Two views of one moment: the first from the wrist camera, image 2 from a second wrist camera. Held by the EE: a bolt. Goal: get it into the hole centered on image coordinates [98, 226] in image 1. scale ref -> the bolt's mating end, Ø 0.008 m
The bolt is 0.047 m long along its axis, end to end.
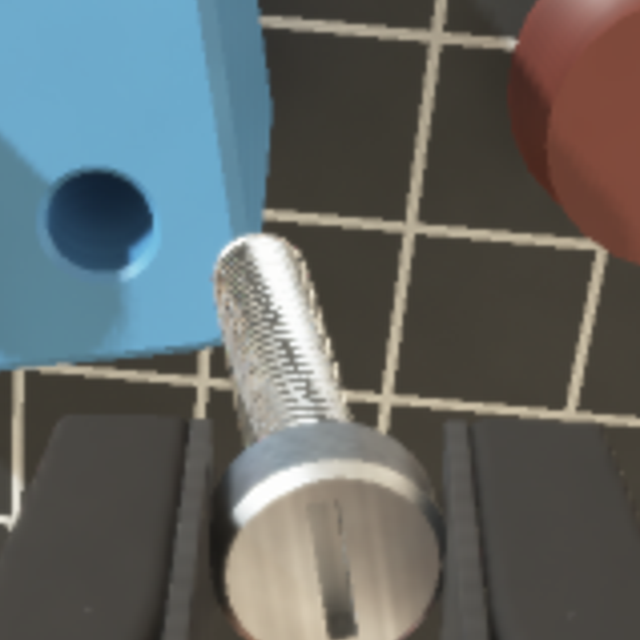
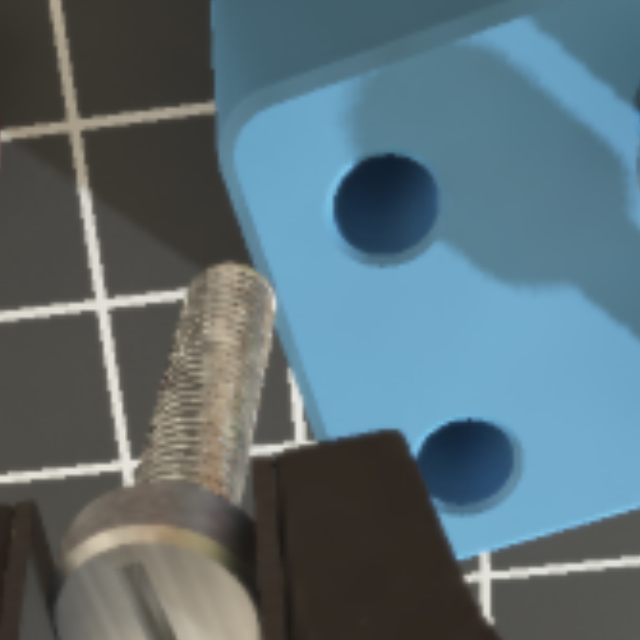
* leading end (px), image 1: (258, 276)
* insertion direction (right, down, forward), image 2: [0.04, -0.56, 0.83]
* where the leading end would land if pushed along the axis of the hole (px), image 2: (228, 250)
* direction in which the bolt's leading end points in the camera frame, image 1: [-0.09, -0.54, 0.84]
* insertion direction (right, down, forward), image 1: [0.04, -0.56, 0.83]
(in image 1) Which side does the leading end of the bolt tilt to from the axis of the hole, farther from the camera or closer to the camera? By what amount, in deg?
2.9° farther
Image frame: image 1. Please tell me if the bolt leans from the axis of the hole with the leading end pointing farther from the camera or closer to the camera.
farther
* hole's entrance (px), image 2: (386, 208)
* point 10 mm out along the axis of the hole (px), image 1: (86, 275)
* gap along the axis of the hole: 12 mm
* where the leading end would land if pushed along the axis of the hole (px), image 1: (263, 219)
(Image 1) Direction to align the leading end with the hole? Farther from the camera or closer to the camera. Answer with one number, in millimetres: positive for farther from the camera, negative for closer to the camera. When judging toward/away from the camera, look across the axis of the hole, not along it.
3
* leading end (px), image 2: (231, 303)
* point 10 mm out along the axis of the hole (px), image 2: (397, 252)
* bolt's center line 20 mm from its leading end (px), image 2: (203, 422)
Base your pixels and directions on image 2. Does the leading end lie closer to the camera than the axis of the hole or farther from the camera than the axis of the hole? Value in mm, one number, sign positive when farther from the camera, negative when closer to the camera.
1
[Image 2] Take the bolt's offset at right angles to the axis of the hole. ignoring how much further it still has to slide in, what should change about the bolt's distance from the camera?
make it closer
